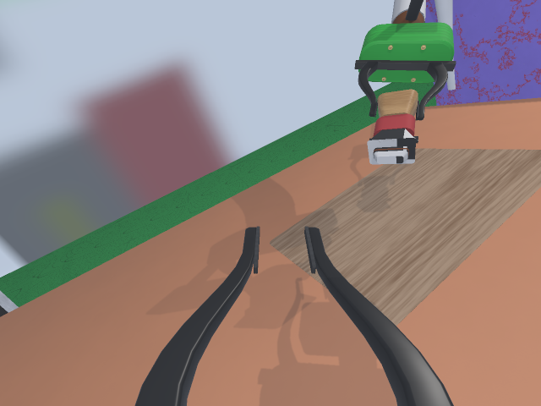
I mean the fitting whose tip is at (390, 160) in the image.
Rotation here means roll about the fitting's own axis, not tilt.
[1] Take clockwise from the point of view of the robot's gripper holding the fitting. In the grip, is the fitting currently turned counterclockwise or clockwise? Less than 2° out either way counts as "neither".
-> clockwise
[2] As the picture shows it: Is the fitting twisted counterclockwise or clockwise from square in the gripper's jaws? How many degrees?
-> counterclockwise, 13°
